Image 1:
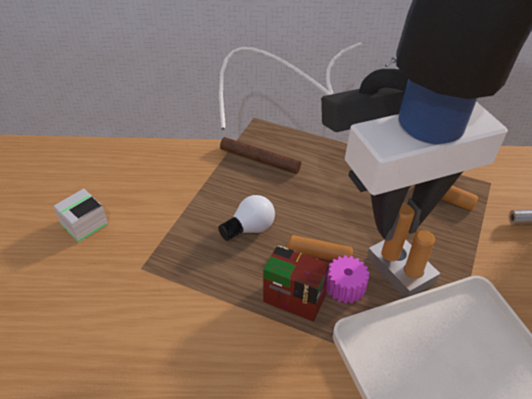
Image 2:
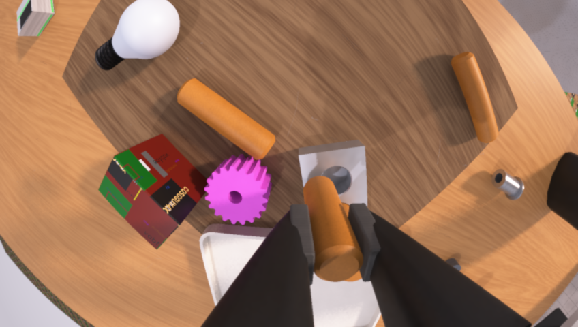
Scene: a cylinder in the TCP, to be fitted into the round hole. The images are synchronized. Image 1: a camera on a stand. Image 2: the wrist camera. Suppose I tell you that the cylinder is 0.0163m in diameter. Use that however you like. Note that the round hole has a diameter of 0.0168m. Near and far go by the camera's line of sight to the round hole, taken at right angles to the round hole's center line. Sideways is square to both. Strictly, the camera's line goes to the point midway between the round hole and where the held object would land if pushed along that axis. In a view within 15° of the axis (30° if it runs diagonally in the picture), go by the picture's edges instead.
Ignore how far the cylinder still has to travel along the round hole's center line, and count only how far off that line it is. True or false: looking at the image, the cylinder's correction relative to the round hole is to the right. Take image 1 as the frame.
True
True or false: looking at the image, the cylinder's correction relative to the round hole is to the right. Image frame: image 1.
True
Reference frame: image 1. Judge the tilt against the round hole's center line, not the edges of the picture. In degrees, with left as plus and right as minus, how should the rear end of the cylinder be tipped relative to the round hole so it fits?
+2°
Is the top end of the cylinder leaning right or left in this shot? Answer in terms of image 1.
Right.
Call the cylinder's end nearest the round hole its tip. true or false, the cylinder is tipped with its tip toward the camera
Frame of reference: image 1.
true
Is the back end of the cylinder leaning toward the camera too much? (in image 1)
No
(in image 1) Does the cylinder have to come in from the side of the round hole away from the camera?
No
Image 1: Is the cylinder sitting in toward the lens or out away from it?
in
